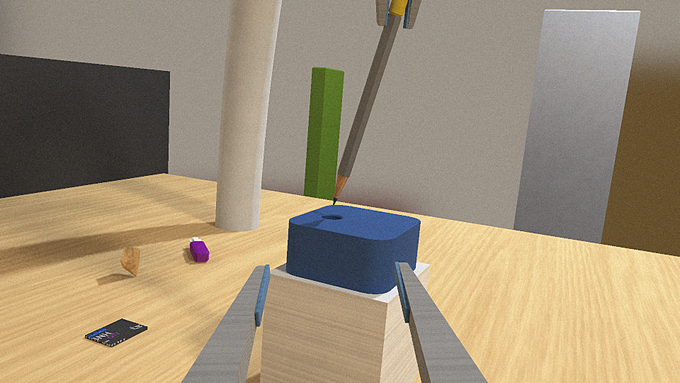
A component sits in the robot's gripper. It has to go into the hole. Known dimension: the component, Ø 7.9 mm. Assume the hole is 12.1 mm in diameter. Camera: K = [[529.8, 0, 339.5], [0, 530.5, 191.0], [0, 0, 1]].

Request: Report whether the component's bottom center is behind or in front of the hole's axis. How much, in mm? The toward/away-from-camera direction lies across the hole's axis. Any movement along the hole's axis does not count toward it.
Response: Hard to tell from this view: somewhere between 10.0 mm in front and 1.0 mm behind. I'd look again from closer, or from another side.
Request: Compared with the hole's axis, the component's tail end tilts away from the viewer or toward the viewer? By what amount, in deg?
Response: Toward, 8°
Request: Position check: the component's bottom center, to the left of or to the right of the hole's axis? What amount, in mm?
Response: Right, 0.6 mm
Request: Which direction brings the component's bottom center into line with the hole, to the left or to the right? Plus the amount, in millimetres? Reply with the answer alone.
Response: Left, 0.6 mm
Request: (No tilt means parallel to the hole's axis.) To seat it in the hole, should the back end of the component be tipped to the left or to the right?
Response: left
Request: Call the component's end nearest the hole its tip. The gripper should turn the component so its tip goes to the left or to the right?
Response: So the tip goes to the right.
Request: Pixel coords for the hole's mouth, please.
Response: (331, 216)
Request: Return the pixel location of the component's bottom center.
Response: (333, 204)
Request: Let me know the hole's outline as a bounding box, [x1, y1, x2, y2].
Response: [321, 214, 342, 219]
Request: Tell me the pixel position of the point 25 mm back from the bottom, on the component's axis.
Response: (346, 164)
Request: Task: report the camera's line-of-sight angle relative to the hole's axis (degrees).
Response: 77°
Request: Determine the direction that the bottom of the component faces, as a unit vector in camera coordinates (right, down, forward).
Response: [-0.30, 0.91, 0.30]
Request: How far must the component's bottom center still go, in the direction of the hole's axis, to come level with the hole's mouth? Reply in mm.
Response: 7.4 mm
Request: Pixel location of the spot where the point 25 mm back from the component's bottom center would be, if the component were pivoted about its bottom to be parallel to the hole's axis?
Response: (336, 161)
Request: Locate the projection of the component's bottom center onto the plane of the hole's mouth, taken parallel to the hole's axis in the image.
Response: (332, 217)
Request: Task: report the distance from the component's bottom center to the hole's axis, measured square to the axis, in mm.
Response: 1.6 mm
